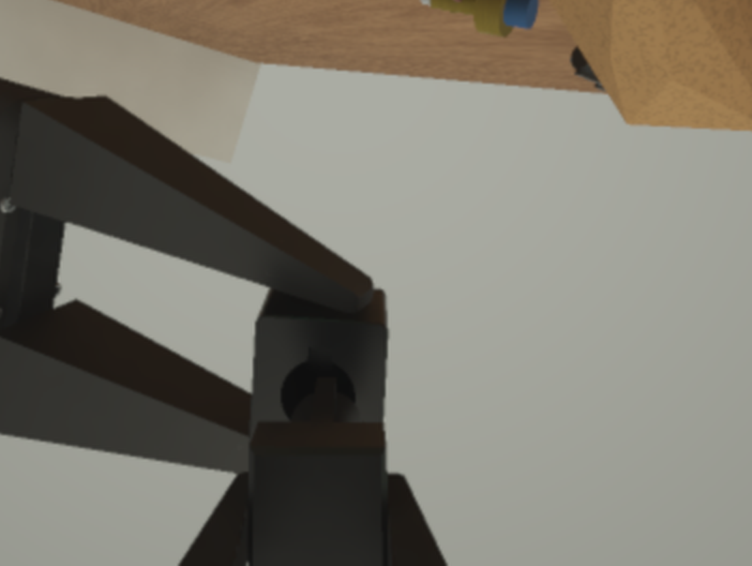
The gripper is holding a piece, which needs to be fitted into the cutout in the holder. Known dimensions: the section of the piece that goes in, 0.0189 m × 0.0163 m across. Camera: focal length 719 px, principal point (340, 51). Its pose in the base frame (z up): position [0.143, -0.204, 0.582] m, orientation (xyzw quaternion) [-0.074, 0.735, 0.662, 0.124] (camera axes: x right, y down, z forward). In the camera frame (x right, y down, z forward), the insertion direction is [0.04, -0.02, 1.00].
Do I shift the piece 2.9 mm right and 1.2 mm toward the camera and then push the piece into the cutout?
Not yet. That move goes the wrong way. Swing the piece's back end 10.1 degrees away from the camera, pivoting on its tip. Roll it 3.4 degrees clockwise, as seen from its back end. Shift the piece 2.9 mm left and 1.2 mm toward the camera. Then slide it straight in.
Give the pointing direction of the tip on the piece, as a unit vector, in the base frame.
[0.03, 1.00, 0.05]
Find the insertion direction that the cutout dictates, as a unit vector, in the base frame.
[0.05, 0.99, -0.12]
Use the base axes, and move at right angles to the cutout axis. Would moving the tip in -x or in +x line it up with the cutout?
+x
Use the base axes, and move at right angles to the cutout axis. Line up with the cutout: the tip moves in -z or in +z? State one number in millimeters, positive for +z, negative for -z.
-0.7
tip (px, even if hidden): (326, 428)
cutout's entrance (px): (317, 396)
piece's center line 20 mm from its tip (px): (323, 466)
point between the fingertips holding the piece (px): (320, 486)
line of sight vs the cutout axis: 27.2 degrees
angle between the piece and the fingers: 10.4 degrees
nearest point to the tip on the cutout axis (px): (314, 421)
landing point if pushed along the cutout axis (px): (329, 403)
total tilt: 10.1 degrees
